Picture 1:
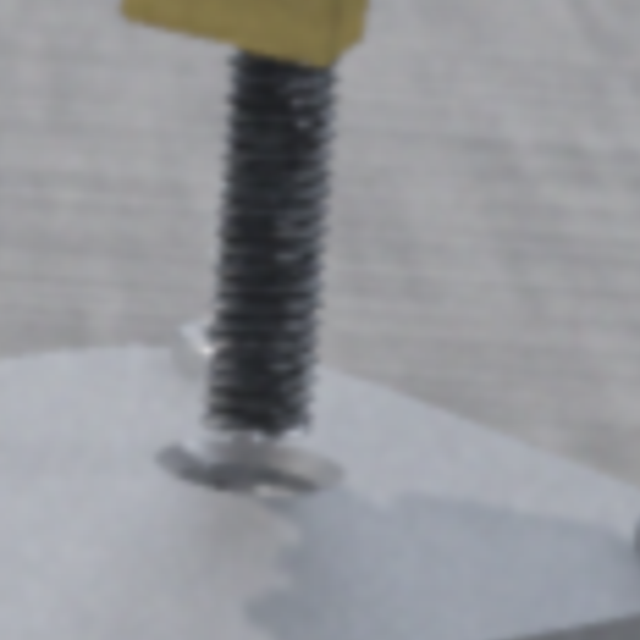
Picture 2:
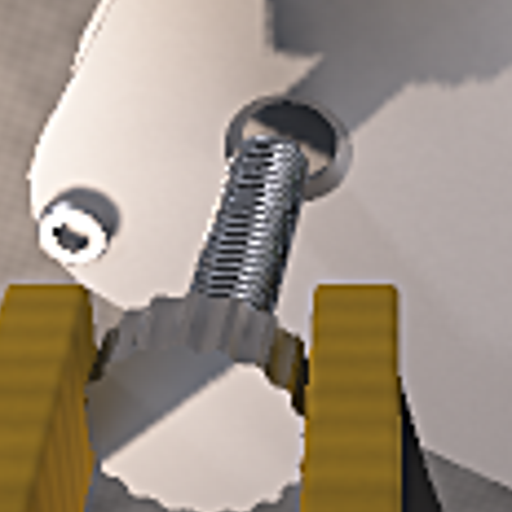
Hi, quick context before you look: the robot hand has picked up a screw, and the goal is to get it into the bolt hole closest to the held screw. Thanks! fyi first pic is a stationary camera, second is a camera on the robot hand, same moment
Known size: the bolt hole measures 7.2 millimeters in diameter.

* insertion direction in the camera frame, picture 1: [-0.12, 0.98, 0.16]
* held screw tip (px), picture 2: (271, 164)
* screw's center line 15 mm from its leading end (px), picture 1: (278, 135)
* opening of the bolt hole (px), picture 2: (288, 149)
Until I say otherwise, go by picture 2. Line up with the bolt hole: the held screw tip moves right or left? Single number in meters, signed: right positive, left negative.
0.001
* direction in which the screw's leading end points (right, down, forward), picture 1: [-0.09, 0.99, 0.09]
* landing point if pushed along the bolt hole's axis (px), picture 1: (252, 460)
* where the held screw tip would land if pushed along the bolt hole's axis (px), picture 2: (273, 153)
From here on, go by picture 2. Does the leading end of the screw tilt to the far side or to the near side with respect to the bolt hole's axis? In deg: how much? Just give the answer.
near side, 3°
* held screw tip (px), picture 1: (255, 428)
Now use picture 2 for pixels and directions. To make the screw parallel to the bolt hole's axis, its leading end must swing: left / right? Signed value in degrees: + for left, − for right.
3
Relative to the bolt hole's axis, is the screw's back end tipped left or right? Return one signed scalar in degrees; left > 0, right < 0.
3
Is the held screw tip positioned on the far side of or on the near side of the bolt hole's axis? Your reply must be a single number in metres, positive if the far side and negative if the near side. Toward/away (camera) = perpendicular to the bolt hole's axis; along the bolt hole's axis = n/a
0.001
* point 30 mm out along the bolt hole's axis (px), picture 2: (239, 404)
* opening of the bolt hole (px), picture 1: (250, 466)
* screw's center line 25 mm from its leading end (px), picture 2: (207, 388)
